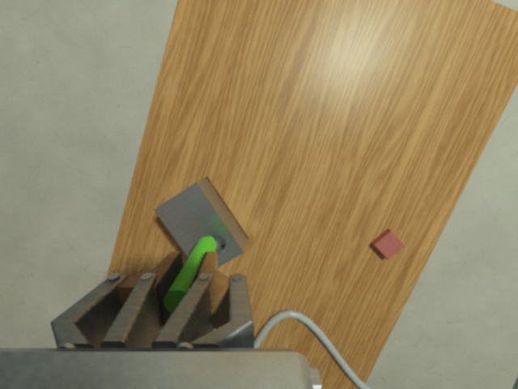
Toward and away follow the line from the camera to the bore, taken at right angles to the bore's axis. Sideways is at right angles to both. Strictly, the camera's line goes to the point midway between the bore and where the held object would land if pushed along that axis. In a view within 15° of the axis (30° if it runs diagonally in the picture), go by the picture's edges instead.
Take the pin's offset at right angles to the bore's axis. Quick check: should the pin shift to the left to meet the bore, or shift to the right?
It should shift to the right.

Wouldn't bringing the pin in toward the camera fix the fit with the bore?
No

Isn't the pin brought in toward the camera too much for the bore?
Yes

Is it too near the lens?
Yes

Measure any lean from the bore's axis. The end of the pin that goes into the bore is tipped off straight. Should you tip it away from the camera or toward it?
away

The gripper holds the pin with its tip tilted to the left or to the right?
The tip is tilted to the left.
